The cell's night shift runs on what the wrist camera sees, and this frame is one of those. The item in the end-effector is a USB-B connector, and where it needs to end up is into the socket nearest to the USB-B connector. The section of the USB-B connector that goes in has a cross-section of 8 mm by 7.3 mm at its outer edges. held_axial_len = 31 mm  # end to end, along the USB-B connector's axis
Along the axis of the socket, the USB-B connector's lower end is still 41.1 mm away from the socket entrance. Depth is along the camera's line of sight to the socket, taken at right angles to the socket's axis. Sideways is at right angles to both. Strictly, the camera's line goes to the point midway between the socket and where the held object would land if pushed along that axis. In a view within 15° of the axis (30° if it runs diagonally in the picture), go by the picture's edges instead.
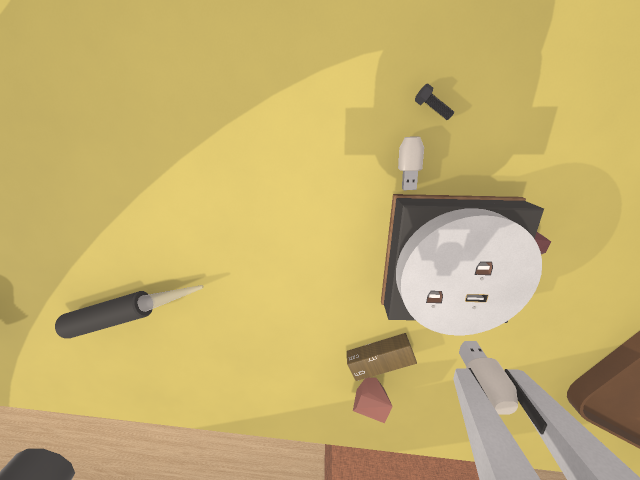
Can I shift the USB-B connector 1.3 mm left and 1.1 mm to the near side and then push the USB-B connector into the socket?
No. Swing the USB-B connector's tail end 2.2 deg to the near side, pivoting on its tip. Then make that move, and guide it straight in.
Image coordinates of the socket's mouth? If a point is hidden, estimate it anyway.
(435, 297)
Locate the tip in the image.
(468, 346)
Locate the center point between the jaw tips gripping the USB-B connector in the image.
(486, 372)
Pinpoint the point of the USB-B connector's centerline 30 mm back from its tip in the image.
(505, 406)
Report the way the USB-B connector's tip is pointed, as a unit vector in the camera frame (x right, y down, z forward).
[0.01, -0.41, 0.91]
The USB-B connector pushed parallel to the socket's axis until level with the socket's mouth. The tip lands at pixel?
(437, 297)
